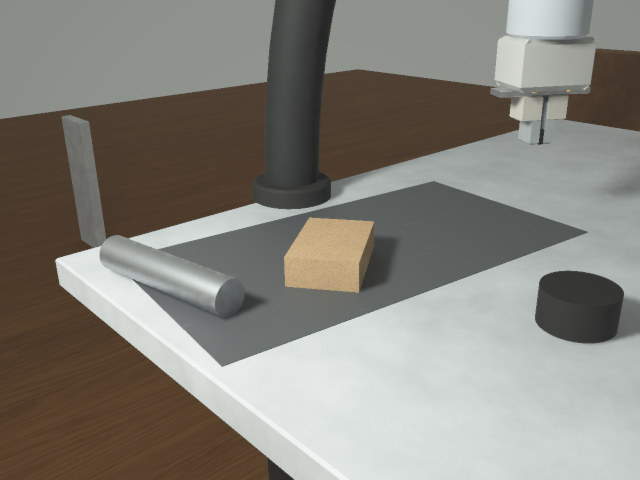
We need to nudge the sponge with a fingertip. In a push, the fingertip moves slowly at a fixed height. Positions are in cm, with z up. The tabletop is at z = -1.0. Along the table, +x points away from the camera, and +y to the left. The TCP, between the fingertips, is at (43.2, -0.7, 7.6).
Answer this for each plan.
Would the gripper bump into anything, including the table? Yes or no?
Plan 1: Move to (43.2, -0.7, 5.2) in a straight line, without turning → No
